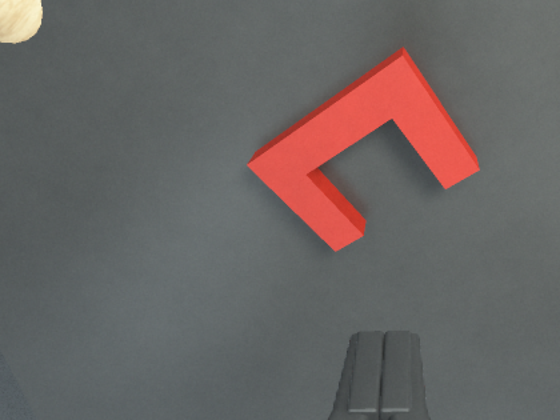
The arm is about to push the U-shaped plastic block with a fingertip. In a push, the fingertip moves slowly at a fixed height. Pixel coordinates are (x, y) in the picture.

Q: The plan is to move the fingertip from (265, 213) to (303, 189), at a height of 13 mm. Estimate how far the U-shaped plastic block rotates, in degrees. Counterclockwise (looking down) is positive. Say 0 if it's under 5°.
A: 0

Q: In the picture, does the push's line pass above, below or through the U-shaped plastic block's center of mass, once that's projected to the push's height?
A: Through it

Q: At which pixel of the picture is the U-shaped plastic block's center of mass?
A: (357, 150)

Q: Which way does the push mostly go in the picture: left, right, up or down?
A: right
